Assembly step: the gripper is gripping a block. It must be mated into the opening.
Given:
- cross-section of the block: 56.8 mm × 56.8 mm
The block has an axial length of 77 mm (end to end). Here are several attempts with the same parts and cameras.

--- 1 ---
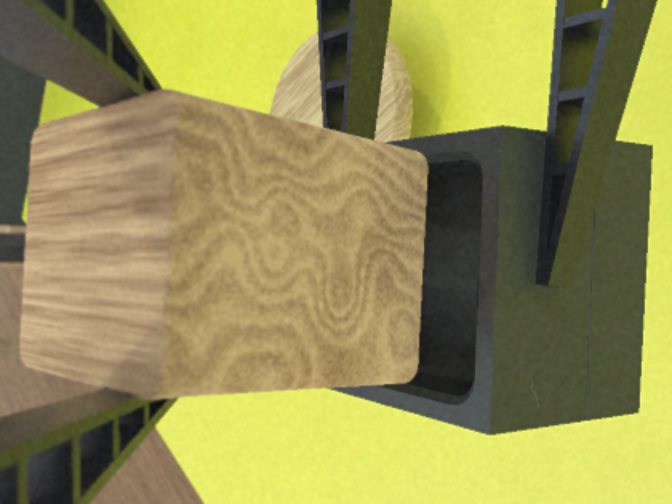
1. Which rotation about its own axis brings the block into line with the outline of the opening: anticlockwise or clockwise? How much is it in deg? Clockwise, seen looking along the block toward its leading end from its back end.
clockwise, 2°
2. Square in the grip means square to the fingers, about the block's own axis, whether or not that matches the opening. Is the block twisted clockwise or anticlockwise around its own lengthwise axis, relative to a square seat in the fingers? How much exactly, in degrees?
clockwise, 4°
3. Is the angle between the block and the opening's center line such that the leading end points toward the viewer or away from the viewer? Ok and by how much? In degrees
away, 10°
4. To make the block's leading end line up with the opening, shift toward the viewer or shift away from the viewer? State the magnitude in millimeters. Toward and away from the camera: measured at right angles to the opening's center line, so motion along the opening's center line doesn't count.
toward, 5.8 mm
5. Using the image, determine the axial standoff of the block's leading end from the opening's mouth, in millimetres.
13.4 mm

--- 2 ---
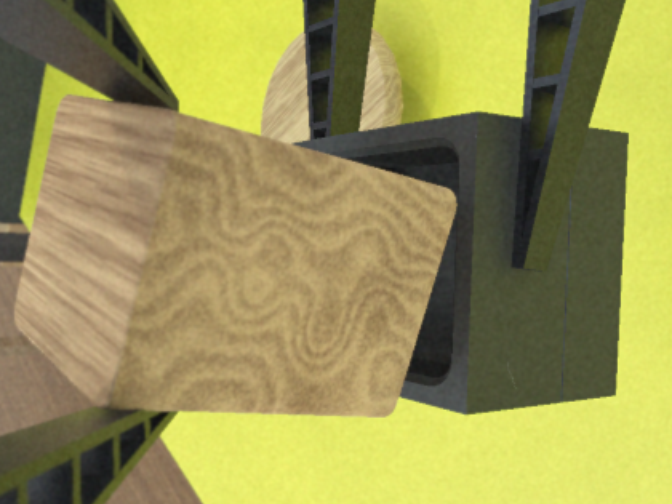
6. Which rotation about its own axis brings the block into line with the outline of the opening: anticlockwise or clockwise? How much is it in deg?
anticlockwise, 12°
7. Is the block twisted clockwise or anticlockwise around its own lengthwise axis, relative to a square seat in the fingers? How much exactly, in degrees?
clockwise, 17°
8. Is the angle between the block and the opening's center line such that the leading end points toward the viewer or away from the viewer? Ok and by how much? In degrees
away, 4°
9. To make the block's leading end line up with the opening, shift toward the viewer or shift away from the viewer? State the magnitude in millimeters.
away, 4.5 mm
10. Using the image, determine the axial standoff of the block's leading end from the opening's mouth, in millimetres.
11.9 mm
